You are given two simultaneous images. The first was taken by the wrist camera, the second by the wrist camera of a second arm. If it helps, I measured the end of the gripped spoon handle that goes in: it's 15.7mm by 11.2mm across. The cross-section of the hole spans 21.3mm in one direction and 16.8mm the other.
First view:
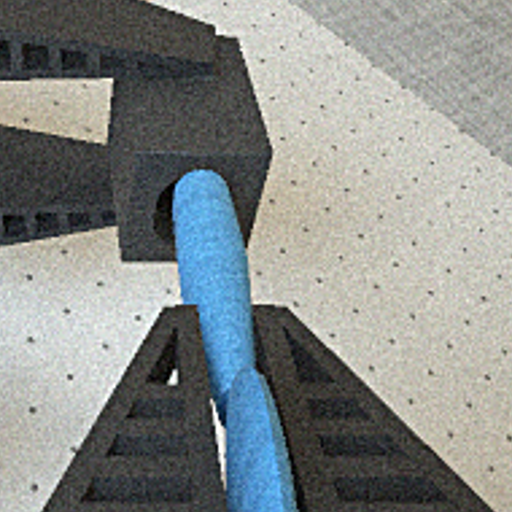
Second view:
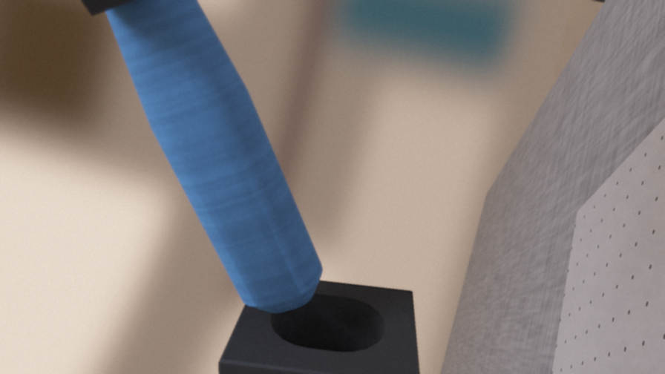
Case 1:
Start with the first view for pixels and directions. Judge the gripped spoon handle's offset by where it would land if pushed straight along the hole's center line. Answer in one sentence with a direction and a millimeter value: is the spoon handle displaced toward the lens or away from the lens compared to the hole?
It is displaced 7.1 mm toward the lens.

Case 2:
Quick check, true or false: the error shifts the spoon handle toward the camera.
True

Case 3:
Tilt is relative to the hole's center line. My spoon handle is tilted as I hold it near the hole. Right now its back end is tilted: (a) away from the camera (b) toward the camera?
b

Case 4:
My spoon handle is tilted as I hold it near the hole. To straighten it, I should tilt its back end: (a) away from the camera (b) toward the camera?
a

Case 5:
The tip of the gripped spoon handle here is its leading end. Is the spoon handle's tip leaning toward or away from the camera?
It's leaning away from the camera.

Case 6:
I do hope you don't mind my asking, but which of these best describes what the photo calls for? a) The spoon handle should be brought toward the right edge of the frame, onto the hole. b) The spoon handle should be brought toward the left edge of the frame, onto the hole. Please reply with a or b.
b

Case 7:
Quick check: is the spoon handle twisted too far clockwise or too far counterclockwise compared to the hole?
counterclockwise
